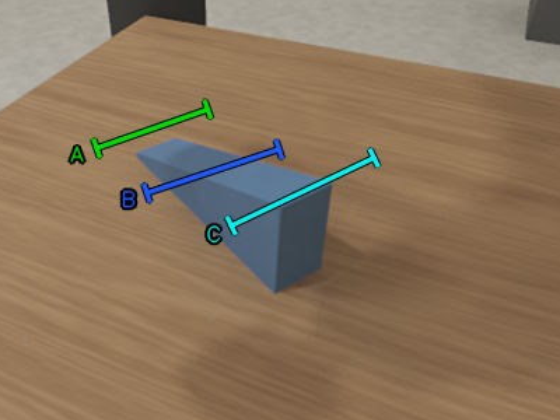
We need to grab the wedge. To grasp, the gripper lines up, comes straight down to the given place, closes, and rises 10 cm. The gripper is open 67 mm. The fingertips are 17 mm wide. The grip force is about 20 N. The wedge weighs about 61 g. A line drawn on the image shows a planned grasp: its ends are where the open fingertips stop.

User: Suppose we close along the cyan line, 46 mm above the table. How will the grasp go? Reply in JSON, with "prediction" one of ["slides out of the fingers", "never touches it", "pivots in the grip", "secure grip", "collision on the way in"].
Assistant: {"prediction": "never touches it"}
